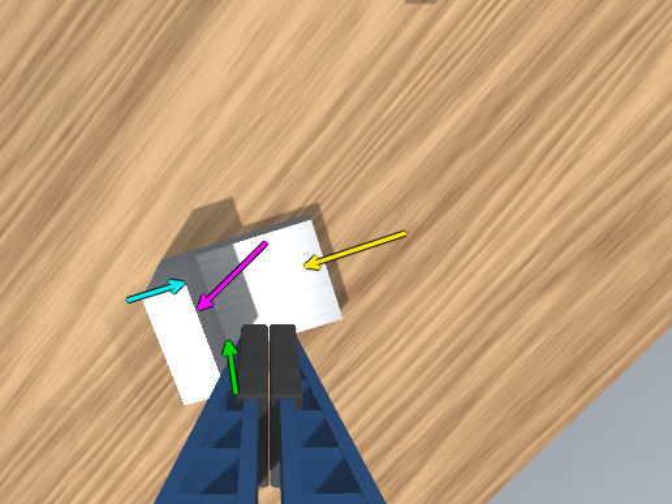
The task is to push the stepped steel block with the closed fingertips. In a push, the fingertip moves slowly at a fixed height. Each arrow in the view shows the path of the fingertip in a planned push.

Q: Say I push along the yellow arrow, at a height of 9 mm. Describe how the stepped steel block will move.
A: It slides along with almost no turn.
